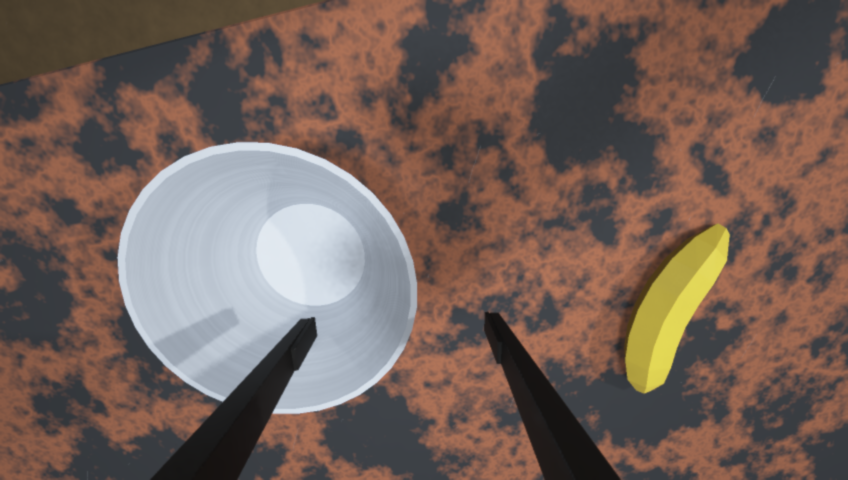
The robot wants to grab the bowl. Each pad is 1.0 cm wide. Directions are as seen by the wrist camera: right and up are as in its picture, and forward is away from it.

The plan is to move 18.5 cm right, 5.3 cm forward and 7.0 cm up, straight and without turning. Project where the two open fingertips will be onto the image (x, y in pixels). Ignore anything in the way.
[628, 196] and [750, 193]

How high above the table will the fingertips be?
1.6 cm

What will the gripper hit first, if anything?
The bowl

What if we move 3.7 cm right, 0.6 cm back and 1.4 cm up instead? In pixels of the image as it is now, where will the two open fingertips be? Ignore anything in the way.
[392, 299] and [566, 294]

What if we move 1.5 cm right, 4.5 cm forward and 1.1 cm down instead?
[365, 323] and [493, 320]

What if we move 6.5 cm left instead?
[182, 326] and [350, 321]

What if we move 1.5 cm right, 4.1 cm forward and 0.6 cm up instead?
[364, 298] and [495, 294]
